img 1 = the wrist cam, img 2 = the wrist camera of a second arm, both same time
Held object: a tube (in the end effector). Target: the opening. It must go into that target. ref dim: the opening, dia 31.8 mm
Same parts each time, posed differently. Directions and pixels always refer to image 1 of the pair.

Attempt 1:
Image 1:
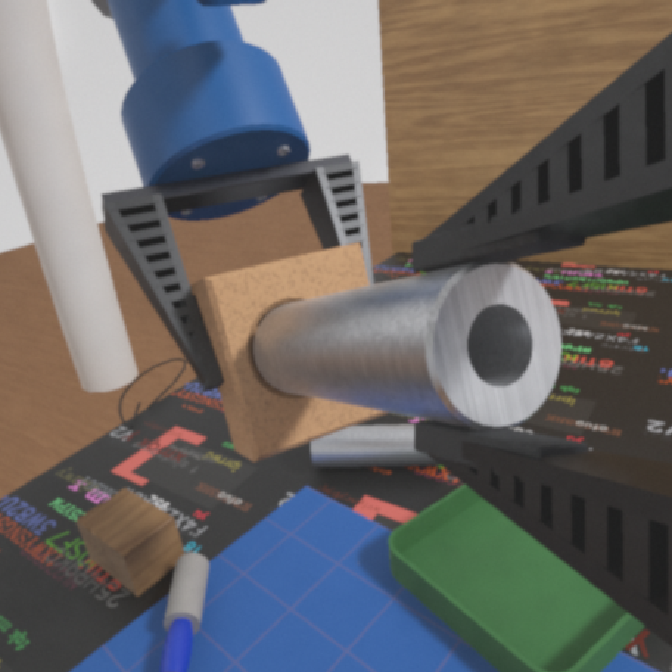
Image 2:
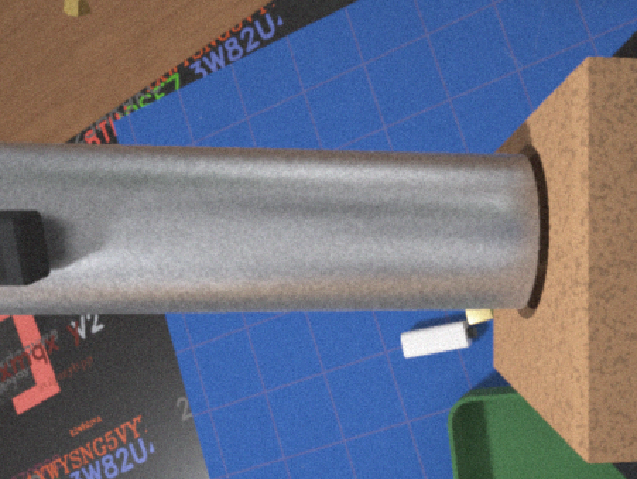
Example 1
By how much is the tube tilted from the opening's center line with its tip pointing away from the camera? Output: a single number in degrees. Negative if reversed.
0.0
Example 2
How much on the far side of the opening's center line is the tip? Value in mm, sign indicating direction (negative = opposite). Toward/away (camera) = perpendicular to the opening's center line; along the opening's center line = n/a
0.0
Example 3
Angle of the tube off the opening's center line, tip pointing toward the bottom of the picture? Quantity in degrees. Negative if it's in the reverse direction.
0.0
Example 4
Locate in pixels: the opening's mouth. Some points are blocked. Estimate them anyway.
(295, 348)
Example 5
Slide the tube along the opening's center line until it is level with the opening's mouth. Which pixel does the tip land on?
(295, 348)
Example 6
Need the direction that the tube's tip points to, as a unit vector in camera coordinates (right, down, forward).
[-0.38, 0.00, 0.93]

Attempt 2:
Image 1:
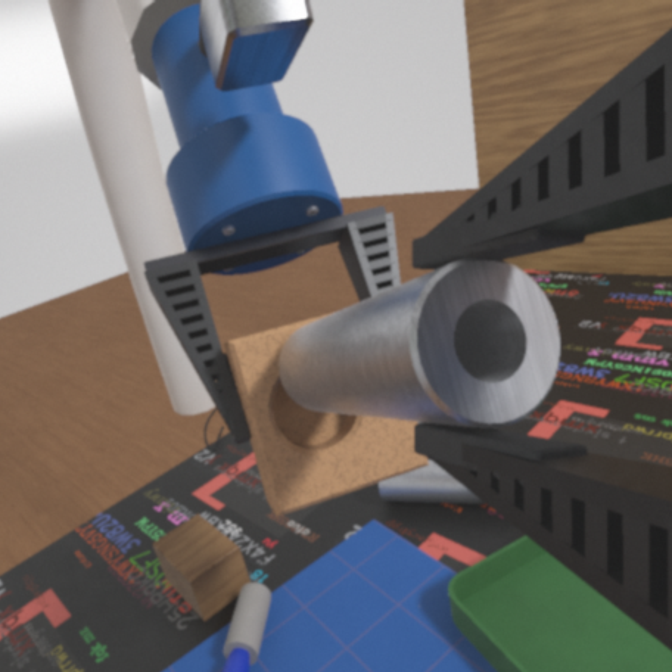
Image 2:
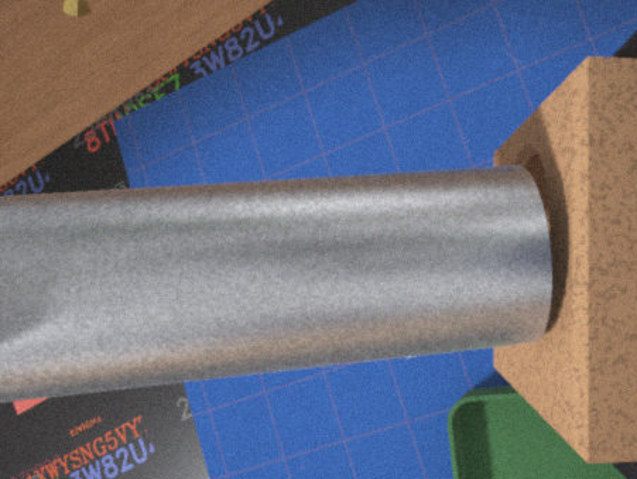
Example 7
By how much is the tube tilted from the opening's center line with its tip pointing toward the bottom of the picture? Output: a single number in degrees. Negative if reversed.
3.2
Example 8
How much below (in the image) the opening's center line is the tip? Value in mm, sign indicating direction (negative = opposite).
-14.3
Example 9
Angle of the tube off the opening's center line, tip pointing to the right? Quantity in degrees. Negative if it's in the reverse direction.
-4.2
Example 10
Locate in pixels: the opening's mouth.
(317, 406)
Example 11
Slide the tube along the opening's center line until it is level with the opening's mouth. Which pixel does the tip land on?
(319, 366)
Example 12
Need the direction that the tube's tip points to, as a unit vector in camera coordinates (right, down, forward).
[-0.27, 0.07, 0.96]

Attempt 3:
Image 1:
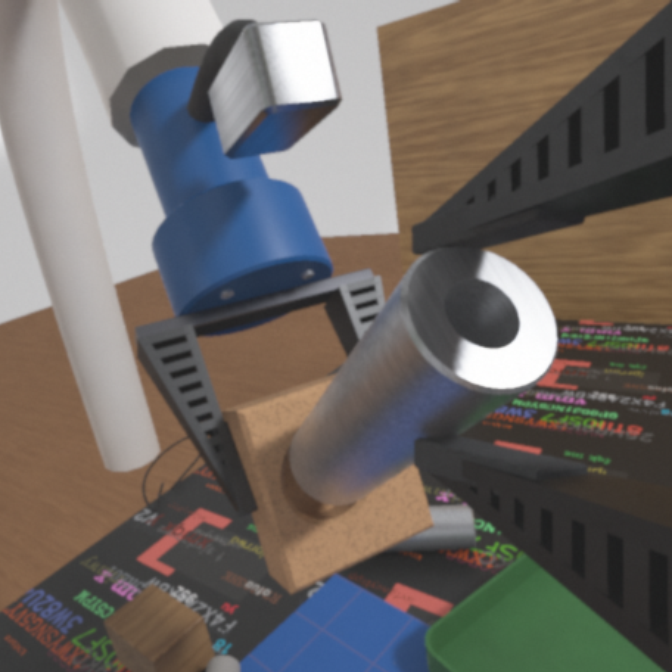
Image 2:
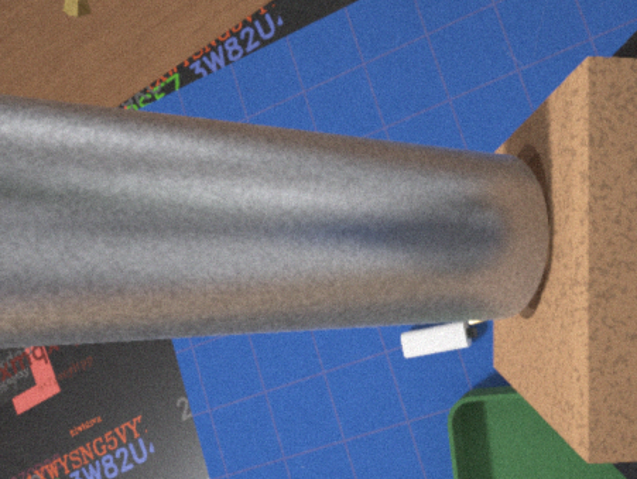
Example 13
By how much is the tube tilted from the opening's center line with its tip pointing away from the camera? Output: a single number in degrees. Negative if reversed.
12.1
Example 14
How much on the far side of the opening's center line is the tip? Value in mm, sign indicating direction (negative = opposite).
-2.1
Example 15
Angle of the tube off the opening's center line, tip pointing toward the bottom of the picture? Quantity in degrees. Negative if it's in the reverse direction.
18.0
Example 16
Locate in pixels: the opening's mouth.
(328, 474)
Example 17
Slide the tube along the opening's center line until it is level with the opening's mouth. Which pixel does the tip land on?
(326, 456)
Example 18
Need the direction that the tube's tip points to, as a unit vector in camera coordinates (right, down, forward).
[-0.22, 0.44, 0.87]
